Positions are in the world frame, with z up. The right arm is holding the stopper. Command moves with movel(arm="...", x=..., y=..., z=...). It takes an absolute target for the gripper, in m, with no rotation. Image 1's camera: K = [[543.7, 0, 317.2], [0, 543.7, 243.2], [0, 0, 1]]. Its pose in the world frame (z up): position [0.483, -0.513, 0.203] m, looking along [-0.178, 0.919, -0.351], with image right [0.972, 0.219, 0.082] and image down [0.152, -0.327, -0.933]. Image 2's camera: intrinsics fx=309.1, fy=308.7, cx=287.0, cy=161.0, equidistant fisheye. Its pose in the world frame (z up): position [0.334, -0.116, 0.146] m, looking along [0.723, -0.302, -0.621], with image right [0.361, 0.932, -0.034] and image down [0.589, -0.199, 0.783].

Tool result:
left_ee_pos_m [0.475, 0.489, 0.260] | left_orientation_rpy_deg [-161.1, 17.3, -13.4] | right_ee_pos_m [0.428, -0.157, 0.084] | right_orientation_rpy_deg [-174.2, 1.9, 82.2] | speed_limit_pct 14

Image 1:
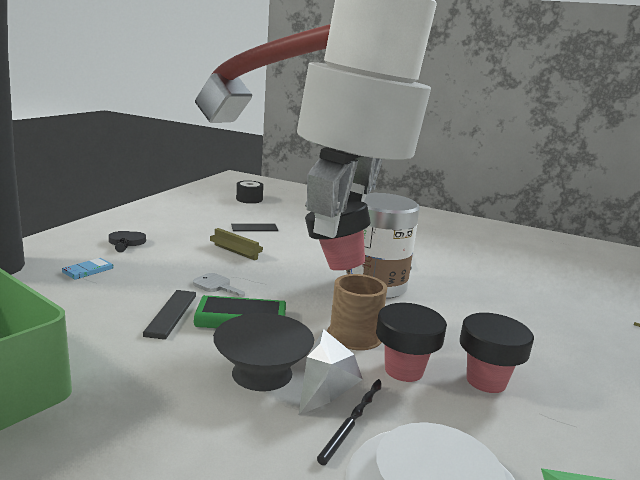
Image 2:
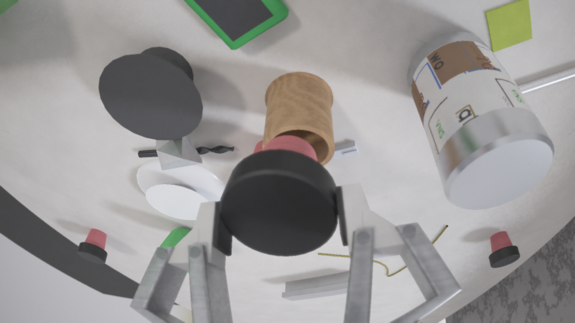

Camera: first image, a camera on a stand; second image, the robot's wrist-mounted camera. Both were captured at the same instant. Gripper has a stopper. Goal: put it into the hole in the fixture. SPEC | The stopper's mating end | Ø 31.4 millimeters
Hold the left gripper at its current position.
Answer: movel(arm="left", x=0.475, y=0.489, z=0.260)
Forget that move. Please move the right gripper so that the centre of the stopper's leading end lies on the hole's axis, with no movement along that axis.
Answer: movel(arm="right", x=0.439, y=-0.157, z=0.084)
